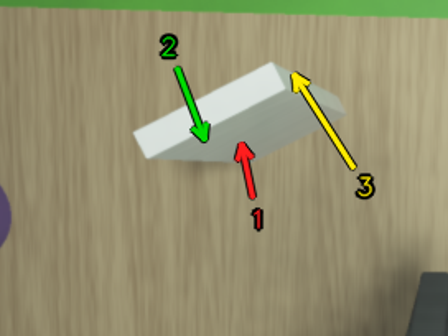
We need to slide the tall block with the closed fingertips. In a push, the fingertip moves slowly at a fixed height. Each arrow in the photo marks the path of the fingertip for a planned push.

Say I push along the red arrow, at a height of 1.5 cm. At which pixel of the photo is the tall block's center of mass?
[259, 122]

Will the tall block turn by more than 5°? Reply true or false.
true
